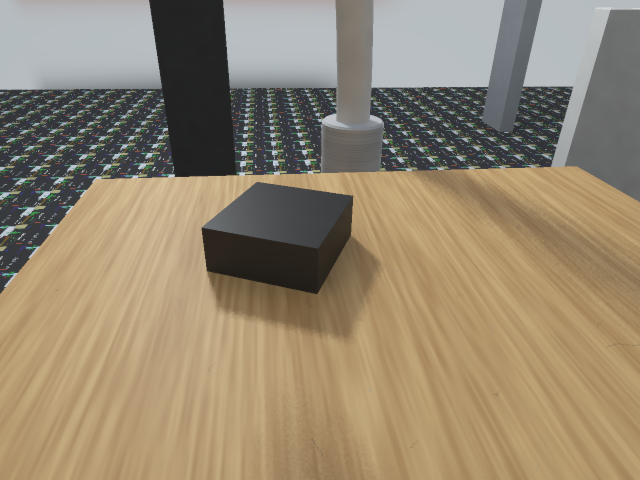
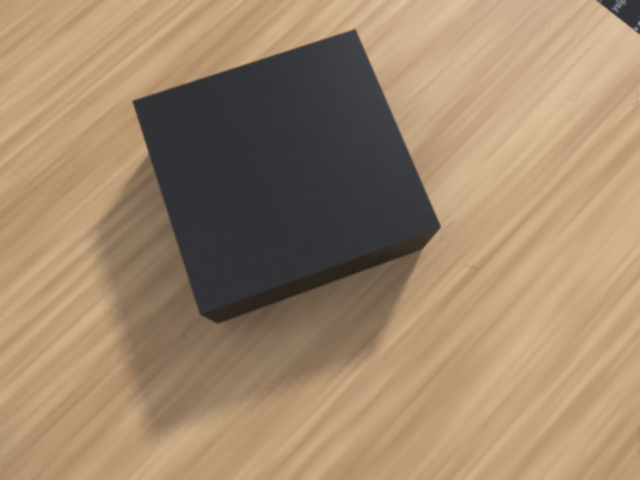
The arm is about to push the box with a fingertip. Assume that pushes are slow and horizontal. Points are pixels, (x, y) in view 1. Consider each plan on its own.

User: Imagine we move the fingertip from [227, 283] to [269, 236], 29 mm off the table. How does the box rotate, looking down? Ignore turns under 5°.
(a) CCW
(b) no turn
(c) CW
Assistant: b

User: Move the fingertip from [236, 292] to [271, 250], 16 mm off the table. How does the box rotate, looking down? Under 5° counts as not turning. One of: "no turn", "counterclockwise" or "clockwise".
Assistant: no turn

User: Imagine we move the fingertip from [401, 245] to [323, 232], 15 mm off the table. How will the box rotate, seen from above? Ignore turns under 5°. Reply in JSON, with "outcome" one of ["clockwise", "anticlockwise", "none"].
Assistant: {"outcome": "anticlockwise"}

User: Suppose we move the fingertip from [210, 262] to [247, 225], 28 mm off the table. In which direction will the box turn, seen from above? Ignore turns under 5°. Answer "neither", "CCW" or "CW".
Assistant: CW

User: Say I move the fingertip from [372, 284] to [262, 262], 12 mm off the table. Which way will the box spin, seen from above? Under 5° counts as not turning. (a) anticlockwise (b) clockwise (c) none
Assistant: b

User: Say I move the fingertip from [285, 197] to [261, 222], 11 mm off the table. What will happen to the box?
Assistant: It slides, and turns counterclockwise by about 15° (seen from above).

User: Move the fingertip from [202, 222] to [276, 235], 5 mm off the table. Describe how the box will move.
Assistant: It slides, and turns clockwise by about 15° (seen from above).

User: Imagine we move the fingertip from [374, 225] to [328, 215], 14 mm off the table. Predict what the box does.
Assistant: It slides, and turns counterclockwise by about 25° (seen from above).

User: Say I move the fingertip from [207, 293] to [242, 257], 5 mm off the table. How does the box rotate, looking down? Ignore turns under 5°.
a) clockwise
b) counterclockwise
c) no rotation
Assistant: a

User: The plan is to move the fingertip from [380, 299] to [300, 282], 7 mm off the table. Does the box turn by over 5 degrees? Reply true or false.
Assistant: true

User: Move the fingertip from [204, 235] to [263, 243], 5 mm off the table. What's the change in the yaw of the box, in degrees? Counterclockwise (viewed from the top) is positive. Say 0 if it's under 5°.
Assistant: 0
